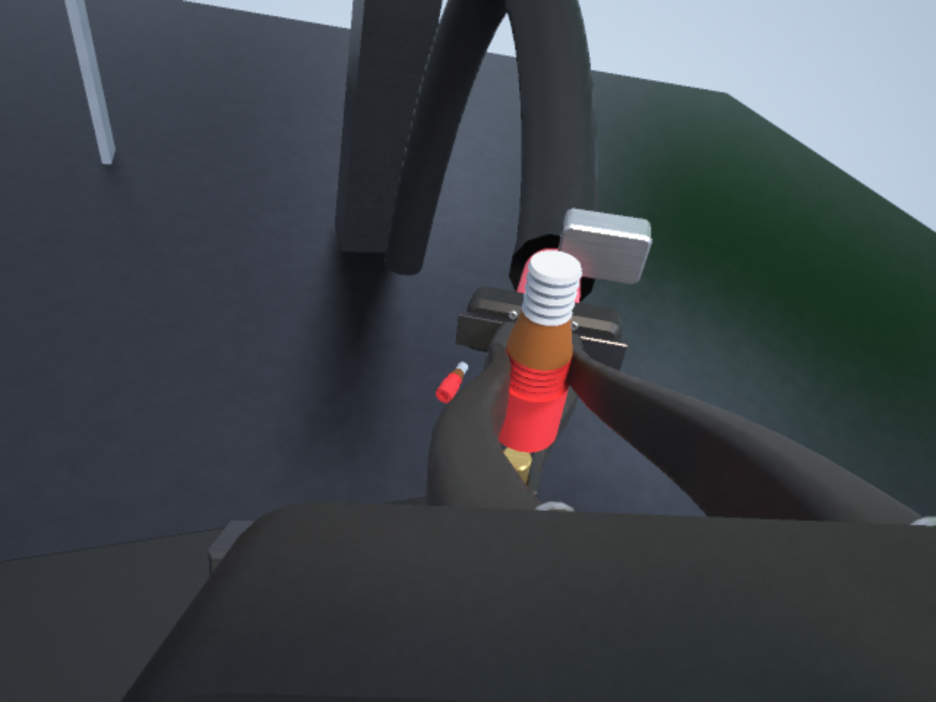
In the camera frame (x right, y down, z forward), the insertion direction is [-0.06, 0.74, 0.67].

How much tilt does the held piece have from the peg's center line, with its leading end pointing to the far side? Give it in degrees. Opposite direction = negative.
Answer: 0
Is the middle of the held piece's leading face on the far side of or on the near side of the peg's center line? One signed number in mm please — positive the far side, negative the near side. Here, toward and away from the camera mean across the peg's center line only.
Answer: -1.7
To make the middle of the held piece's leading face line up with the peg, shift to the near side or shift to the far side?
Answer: far side
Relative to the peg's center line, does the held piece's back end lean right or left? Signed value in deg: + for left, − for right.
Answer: 0
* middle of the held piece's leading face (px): (523, 426)
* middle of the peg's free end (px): (516, 456)
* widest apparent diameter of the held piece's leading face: 66 px
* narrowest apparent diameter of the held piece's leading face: 50 px
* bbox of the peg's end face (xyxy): [503, 445, 529, 467]
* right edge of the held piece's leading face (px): (556, 433)
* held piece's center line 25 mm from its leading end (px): (534, 374)
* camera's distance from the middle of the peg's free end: 20.5 cm
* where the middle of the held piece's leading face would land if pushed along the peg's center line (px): (517, 460)
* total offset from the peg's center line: 1.8 mm
